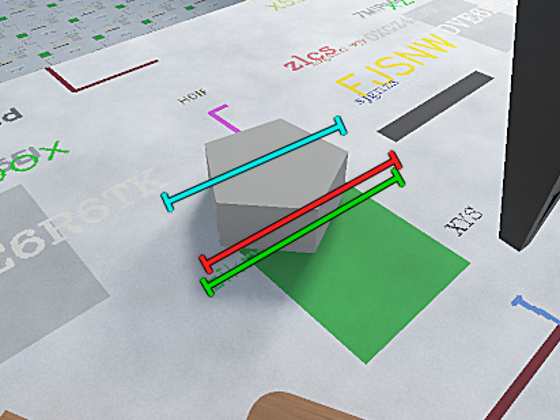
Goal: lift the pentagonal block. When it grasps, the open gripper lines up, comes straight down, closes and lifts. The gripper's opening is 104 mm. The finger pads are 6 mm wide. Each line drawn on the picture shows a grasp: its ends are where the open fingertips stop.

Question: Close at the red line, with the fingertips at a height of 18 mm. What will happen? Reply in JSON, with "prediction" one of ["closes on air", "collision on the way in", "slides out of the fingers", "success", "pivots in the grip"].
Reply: {"prediction": "slides out of the fingers"}
